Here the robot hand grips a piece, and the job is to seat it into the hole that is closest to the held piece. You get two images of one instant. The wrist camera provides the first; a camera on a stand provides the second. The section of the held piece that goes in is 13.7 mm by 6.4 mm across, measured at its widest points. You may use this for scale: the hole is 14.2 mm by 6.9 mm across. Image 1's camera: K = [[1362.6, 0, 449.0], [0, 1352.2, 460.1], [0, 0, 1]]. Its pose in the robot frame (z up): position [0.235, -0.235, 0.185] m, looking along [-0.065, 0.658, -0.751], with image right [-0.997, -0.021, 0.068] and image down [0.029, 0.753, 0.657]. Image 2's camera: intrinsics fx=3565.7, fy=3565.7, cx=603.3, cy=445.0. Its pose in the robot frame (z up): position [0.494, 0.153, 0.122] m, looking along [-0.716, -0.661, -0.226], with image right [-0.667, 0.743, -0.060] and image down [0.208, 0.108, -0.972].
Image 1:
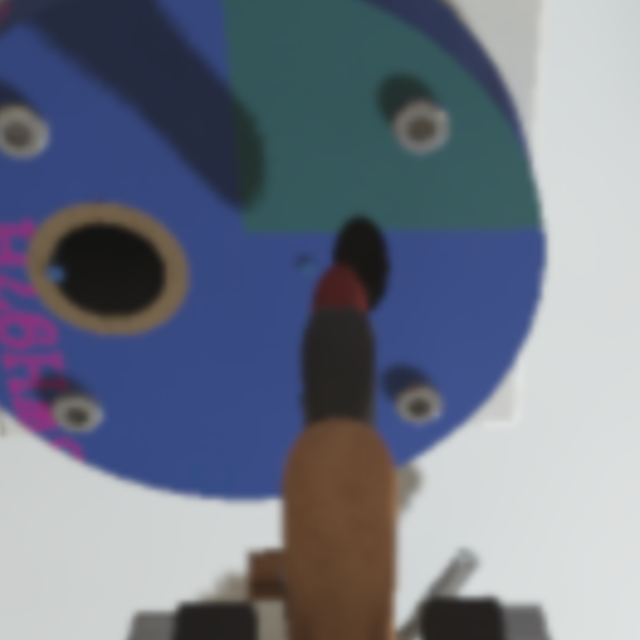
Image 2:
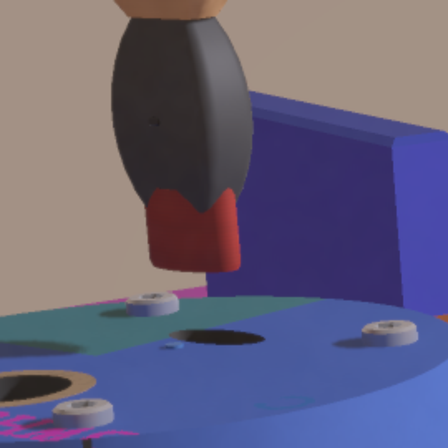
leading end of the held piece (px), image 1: (338, 311)
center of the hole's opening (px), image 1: (360, 266)
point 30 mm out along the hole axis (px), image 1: (366, 424)
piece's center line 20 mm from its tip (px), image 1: (339, 420)
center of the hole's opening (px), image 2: (216, 336)
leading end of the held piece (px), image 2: (195, 266)
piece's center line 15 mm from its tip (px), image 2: (183, 132)
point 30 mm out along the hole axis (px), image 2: (193, 70)
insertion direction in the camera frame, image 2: [0.06, 0.97, 0.23]
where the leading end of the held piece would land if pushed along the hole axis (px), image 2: (202, 341)
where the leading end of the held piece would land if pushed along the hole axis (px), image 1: (338, 270)
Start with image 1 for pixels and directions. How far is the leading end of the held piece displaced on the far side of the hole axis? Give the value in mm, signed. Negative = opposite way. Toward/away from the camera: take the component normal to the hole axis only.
+0.6
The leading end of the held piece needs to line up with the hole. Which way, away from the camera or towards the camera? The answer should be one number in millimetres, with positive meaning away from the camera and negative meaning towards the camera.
-0.6
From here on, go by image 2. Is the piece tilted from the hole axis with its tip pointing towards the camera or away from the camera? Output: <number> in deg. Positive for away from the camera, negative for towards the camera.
0
